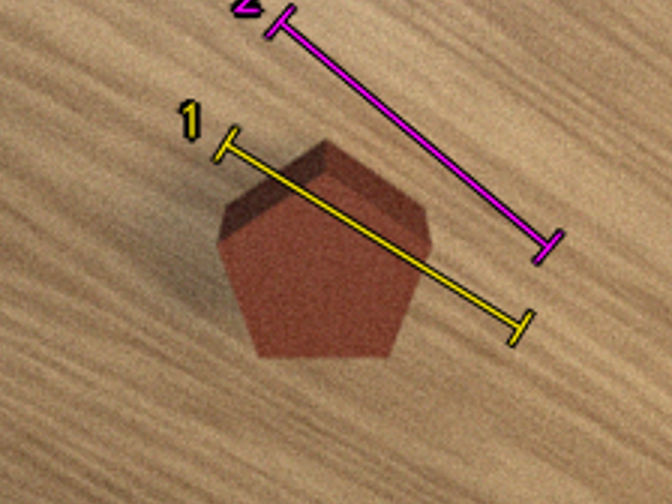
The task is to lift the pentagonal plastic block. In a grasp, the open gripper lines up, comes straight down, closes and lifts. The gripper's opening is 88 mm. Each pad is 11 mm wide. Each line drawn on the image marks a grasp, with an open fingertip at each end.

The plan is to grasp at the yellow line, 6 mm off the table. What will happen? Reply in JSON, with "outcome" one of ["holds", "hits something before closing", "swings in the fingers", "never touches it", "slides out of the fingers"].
{"outcome": "holds"}
